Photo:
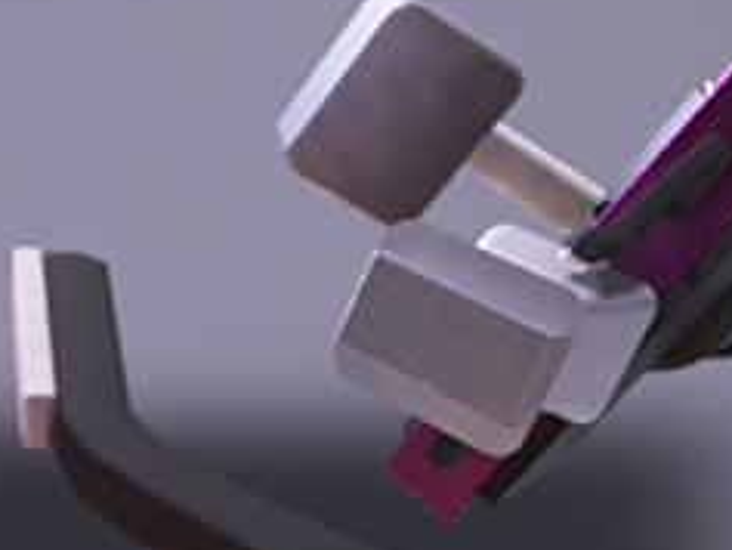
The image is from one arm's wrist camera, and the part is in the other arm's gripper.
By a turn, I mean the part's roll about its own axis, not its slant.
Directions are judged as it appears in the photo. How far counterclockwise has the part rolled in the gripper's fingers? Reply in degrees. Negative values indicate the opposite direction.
14.5
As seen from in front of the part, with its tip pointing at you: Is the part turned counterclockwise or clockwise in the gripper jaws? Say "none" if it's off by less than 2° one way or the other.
counterclockwise
